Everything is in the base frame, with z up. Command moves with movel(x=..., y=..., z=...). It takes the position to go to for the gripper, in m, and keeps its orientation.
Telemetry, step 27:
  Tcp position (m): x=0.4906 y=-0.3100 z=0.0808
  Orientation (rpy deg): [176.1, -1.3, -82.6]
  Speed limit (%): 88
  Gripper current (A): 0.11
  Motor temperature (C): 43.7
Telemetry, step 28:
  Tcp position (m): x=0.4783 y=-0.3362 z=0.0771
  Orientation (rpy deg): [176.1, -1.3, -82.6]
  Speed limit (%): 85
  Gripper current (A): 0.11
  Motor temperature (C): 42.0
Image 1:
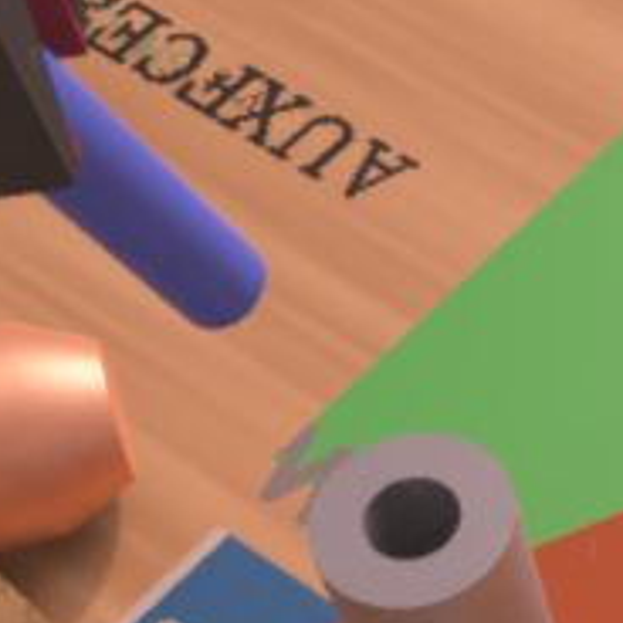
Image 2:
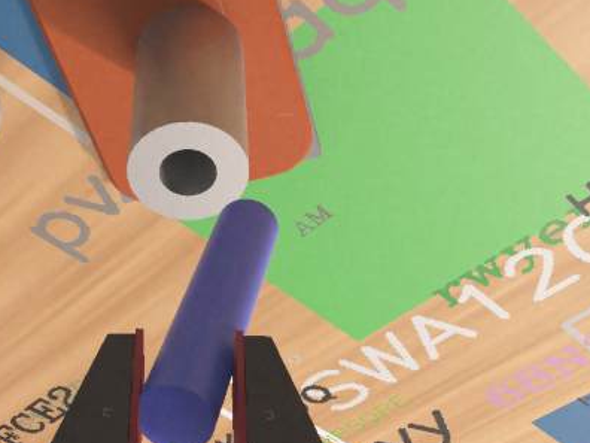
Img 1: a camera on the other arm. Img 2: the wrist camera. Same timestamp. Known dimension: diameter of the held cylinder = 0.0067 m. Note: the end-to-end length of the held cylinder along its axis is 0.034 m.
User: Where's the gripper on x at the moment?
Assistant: 0.4783

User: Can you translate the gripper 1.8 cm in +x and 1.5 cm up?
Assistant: movel(x=0.4963, y=-0.3362, z=0.0921)
